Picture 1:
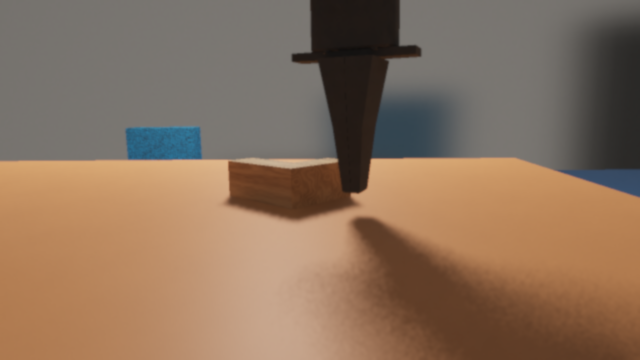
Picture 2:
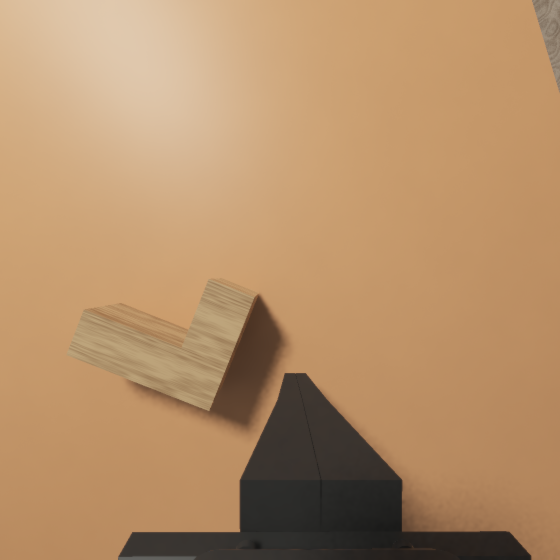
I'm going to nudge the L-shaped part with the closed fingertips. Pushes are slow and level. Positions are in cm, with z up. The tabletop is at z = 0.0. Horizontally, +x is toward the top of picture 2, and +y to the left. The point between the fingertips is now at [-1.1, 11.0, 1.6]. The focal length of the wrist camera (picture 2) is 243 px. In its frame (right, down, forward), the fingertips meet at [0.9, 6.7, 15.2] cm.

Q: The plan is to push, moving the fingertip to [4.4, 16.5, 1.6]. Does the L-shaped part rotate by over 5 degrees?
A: Yes

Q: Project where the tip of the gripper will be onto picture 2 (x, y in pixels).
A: [206, 298]

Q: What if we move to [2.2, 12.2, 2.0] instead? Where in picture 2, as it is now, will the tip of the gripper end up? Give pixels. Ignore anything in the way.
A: [275, 336]

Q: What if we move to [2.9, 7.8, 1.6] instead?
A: [347, 322]

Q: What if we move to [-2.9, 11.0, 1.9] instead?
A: [295, 417]

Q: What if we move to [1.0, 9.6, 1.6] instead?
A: [318, 353]
